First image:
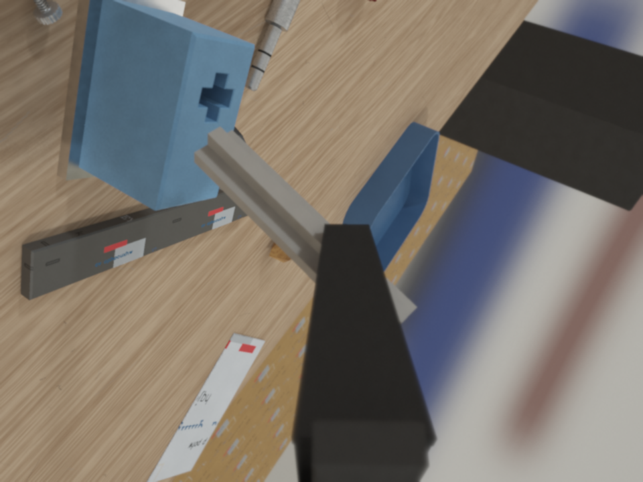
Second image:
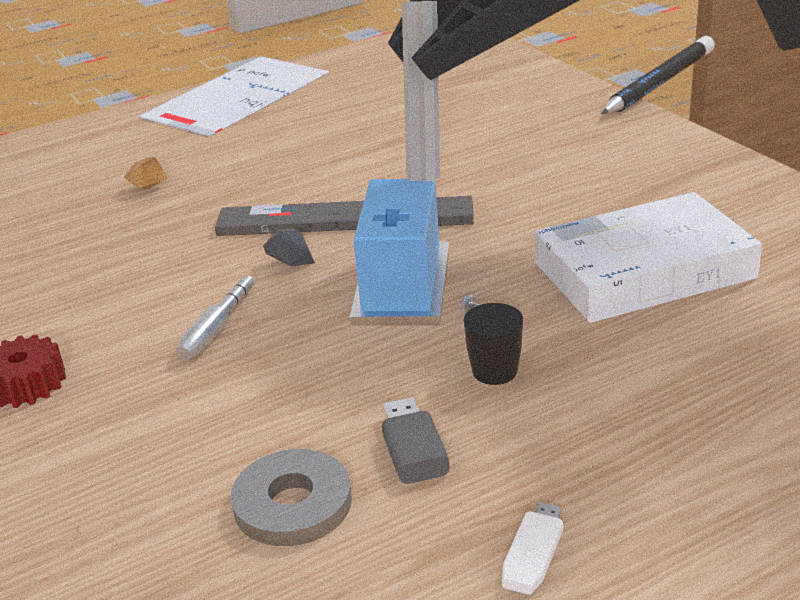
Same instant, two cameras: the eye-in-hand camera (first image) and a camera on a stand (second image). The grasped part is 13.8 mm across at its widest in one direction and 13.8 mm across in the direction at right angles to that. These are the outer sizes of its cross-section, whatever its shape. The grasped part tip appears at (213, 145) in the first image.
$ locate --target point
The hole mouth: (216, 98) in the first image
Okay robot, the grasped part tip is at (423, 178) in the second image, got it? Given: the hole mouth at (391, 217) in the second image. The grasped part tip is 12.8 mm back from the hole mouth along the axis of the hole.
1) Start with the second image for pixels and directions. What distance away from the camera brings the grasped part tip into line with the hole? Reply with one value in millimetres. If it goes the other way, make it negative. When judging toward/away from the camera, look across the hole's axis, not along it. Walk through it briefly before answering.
The second image: leading end at (423, 178), hole at (391, 217)
The first image: leading end at (213, 145), hole at (216, 98)
Let g be the gap along the axis, d the offset away from the second image's camera, and s the offset to the right in the second image
s ≈ 14.8 mm
In the second image it looks 14.9 mm out along the axis: 0.88 g + 0.48 d - 0.01 s = 14.9
In the first image it looks 12.7 mm across the axis (down is positive): 0.93 d + 0.36 s = 12.7
Solving: g = 12.8 mm, d = 7.9 mm
=> -7.9
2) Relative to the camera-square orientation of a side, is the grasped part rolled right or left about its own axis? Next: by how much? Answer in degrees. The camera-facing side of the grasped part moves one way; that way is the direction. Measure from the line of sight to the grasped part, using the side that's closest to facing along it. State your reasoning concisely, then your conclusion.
Across its leading end, its midline runs from (408, 180) to (437, 177)
Square to the camera, that would run from (407, 179) to (439, 178)
So it's rolled about 27° right
=> right, 27°
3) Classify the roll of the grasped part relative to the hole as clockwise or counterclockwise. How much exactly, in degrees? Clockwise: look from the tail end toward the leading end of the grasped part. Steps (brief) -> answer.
Across its leading end, its midline runs from (408, 180) to (437, 177)
Matched to the hole, that would run from (407, 179) to (439, 178)
So it's rolled about 33° counterclockwise
=> counterclockwise, 33°
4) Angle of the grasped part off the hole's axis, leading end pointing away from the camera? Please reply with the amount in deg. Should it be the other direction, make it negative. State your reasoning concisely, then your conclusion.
If it were straight, the grasped part would be seen about 63° from end-on
It's seen about 81° from end-on
Its tail end leans 81 - 63 = 18° farther from the camera, so its leading end points closer to the camera
=> -18
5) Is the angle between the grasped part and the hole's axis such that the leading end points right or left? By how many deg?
left, 3°
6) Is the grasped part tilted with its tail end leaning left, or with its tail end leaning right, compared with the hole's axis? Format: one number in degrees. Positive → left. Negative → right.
-3
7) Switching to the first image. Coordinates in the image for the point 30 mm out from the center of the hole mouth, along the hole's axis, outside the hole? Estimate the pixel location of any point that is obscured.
(295, 133)
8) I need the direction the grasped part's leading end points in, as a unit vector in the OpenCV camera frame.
[-0.70, -0.68, 0.21]
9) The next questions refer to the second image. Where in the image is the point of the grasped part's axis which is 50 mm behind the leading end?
(420, 58)
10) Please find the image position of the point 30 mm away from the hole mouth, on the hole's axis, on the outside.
(385, 152)
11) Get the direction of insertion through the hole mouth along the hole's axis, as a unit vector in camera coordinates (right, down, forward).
[0.07, 0.84, 0.54]
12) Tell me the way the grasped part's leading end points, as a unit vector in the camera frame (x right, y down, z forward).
[0.03, 0.96, 0.27]
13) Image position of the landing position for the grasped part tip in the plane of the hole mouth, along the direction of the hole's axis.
(425, 205)
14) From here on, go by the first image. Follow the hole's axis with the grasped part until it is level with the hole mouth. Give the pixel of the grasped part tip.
(180, 129)
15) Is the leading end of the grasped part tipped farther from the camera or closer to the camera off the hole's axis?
closer
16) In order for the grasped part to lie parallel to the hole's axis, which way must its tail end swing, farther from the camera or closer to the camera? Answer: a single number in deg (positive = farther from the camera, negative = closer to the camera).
-5
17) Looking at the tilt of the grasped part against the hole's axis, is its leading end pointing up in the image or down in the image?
up
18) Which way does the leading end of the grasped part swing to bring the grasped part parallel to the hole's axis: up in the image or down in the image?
down
